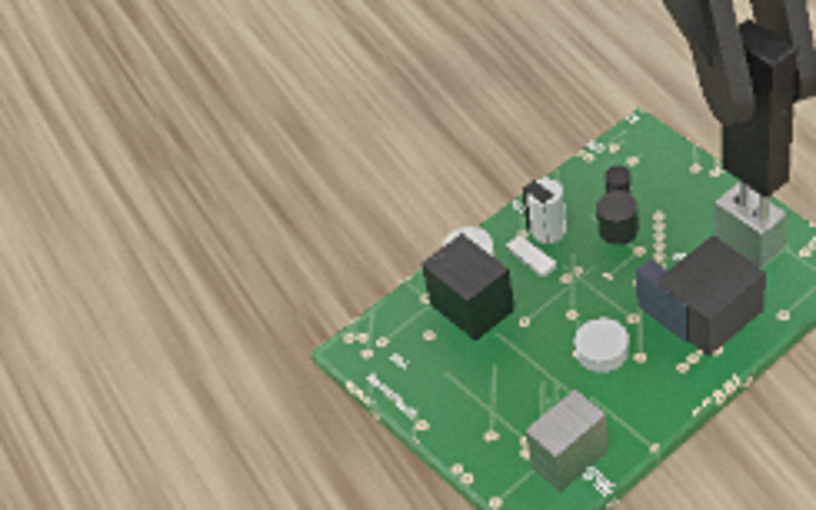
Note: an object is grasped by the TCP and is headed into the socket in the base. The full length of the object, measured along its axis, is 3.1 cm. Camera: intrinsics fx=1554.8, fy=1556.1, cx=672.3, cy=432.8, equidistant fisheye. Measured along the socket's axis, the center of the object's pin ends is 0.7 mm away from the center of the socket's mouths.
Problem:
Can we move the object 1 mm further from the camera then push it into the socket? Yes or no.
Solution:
Yes. It's already straight, so go ahead.
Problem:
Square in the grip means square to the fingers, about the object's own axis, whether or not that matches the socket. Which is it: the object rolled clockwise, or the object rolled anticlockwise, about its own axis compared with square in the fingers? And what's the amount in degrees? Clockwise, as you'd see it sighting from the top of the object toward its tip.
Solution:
Can't tell exactly from this view: somewhere between 6° anticlockwise and 36° anticlockwise. I'd look again from closer, or from another side.
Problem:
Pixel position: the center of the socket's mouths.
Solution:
(750, 205)
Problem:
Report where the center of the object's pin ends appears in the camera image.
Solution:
(753, 209)
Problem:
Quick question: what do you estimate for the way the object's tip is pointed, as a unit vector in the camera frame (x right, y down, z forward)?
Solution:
[0.01, 0.56, 0.83]
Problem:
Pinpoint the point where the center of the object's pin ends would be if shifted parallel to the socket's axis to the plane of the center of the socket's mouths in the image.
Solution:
(753, 213)
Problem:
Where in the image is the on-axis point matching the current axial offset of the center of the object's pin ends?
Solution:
(751, 202)
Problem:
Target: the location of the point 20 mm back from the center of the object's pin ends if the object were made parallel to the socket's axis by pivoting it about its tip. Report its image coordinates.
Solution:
(758, 102)
